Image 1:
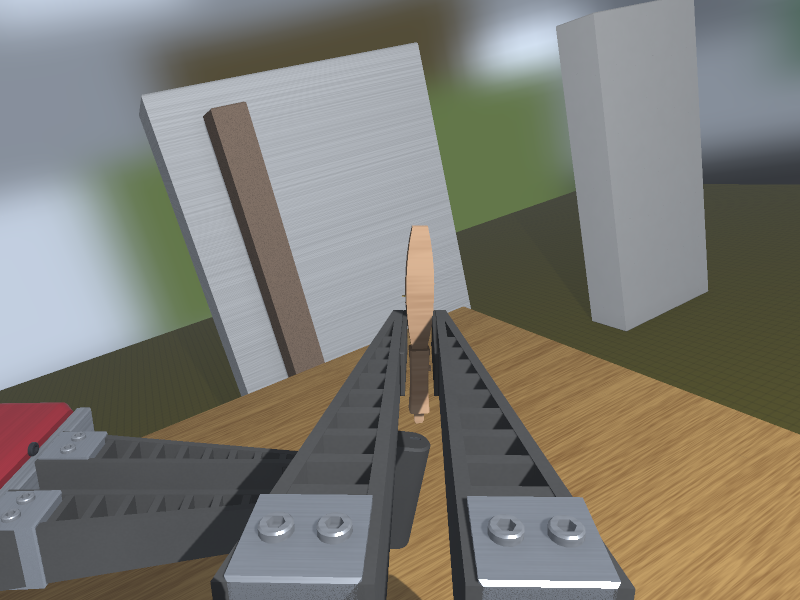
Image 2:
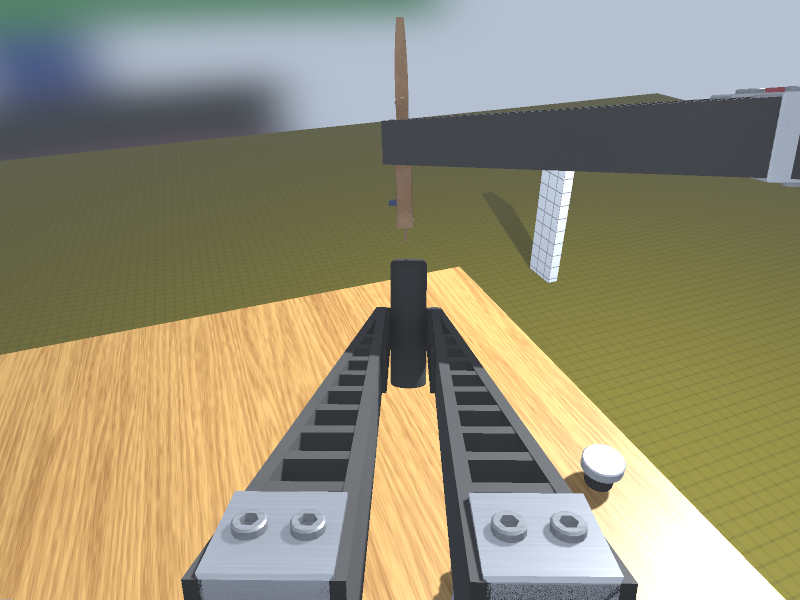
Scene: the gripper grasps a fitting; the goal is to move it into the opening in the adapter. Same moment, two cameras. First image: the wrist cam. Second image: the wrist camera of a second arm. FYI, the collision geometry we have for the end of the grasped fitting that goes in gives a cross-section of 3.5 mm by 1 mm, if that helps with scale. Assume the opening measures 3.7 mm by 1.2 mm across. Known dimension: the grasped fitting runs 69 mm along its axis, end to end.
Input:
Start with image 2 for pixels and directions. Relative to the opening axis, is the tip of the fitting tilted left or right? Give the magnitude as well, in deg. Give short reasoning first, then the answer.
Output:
Tip at (405, 240)
50 mm back along its center line: (401, 85)
If it were straight, that would be at (405, 89)
The difference has a component of 4.0 px left
At about 3.08 px/mm, that's 4.0 / 3.08 = 1.3 mm
Its tail end leans asin(1.3 / 50) = 1° that way, so its tip points right
=> 1 deg right
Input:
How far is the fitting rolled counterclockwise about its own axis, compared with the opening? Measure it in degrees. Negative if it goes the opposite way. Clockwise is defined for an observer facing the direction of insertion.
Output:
0
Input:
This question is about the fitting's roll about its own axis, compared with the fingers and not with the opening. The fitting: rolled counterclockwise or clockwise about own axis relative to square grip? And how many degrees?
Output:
7 deg counterclockwise
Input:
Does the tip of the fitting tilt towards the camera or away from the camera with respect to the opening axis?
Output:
Away
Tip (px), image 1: (418, 422)
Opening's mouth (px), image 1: (415, 438)
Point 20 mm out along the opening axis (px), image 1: (426, 388)
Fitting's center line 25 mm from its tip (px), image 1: (419, 356)
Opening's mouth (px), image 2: (405, 259)
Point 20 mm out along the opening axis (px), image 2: (405, 201)
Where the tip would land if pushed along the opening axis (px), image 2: (405, 259)
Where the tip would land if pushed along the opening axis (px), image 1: (415, 438)
